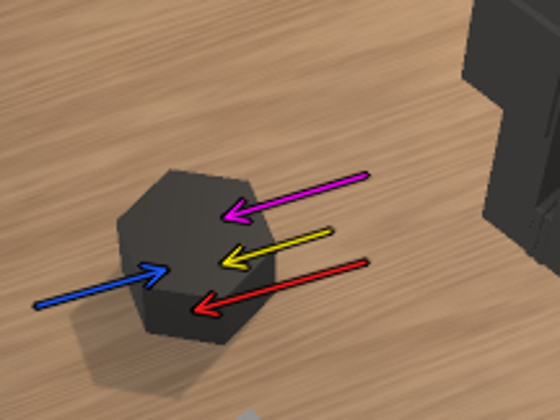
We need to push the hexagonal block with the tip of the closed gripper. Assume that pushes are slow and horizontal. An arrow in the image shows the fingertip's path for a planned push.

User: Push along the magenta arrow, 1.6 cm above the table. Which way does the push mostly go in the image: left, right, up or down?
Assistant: left

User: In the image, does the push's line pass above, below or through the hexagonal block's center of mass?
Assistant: Above it

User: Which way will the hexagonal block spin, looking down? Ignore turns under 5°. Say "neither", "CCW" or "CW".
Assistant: CCW
